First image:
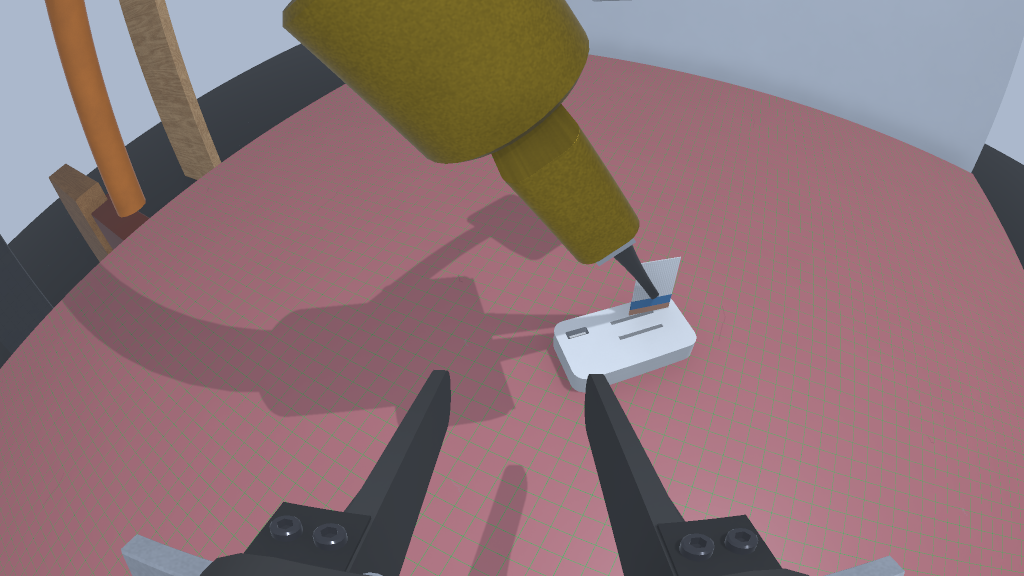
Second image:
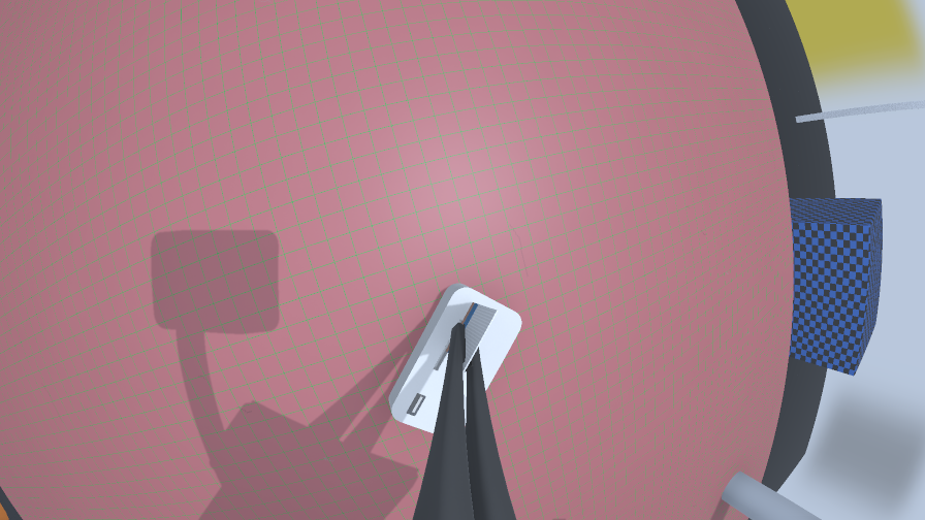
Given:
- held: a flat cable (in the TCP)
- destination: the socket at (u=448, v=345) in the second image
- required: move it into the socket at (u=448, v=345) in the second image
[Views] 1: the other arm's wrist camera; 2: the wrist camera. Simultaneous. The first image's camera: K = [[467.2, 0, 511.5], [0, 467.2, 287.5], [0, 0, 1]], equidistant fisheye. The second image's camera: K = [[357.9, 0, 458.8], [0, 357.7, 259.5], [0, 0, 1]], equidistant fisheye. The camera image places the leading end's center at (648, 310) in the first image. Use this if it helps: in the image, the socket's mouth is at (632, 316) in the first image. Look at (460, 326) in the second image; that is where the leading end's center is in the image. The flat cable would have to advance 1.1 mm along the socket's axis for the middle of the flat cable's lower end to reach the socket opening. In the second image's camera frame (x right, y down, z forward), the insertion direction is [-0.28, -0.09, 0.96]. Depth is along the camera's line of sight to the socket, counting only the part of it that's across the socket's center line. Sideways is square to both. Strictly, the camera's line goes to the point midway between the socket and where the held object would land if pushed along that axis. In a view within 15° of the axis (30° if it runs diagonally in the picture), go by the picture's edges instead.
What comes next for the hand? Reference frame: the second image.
Tilt the flat cable's back end 3° right and 7° down in the image, pivoting on its leading end. Shift the flat cable 5.3 mm left and 9.4 mm down in the image. Then guide it straight in.

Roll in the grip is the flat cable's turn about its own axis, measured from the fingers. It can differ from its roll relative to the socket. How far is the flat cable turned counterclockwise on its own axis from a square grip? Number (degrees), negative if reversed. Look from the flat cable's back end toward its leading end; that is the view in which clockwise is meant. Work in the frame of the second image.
0
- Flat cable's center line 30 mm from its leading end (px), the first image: (658, 269)
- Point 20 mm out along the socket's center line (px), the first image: (637, 292)
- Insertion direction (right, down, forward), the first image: [0.04, 0.70, 0.72]
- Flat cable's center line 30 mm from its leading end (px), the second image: (476, 338)
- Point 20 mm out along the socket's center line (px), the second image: (460, 360)
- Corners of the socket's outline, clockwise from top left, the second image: (460, 319), (464, 321), (437, 371), (433, 369)
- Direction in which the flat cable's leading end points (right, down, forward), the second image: [-0.22, 0.03, 0.98]
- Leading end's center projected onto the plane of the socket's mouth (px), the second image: (459, 326)
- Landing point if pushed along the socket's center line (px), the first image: (648, 312)
